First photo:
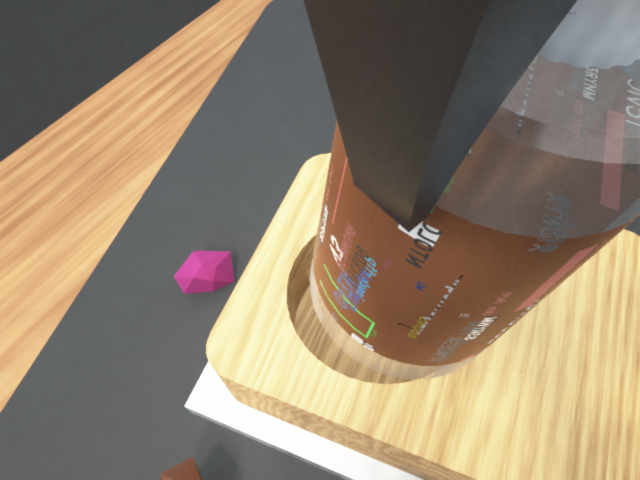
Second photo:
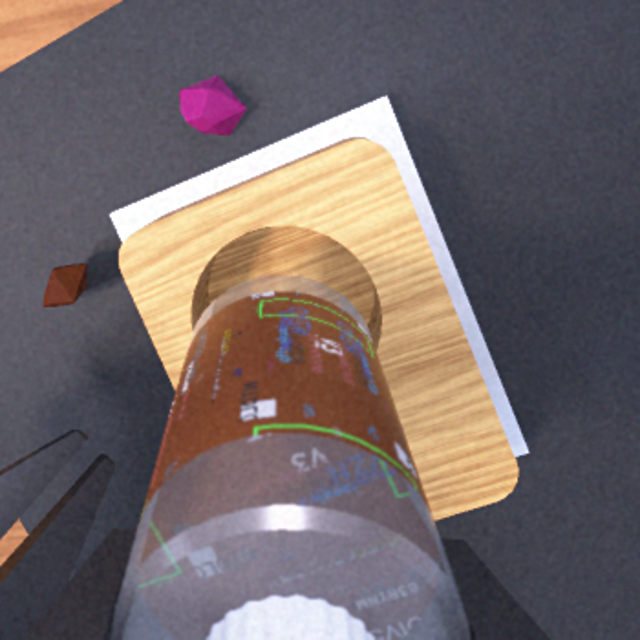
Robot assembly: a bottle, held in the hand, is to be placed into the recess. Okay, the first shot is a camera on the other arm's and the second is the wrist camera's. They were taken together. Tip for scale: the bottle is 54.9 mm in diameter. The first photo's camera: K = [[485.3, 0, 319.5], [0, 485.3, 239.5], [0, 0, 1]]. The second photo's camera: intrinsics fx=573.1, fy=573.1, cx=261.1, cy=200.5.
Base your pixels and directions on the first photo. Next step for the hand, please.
Tilt the bottle's tail end 9° left, pivoting on its leading end. Shift the bottle 6.4 mm left and 4.4 mm farther from the camera. Then slide it straight in.
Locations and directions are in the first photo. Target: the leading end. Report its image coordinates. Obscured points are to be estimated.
x=402, y=287
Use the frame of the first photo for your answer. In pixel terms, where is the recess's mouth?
x=380, y=289
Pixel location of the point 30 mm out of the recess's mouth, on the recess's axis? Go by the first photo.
x=387, y=237
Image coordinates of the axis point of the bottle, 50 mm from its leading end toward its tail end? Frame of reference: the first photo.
x=462, y=178
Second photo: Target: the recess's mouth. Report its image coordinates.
x=284, y=319
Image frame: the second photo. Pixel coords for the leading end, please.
x=280, y=357
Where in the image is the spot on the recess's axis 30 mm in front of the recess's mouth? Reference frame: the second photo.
x=277, y=358
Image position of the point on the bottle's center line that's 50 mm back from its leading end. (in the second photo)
x=284, y=480
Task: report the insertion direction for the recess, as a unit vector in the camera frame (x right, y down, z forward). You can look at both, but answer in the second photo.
[0.11, -0.14, 0.98]
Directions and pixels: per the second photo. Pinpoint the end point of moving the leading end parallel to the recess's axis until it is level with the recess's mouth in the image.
x=283, y=342
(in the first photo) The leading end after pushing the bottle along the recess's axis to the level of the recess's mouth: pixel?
x=399, y=305
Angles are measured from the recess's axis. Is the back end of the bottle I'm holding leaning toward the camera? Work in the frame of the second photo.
No.
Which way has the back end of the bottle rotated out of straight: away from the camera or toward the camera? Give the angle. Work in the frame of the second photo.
Away from the camera, 6°
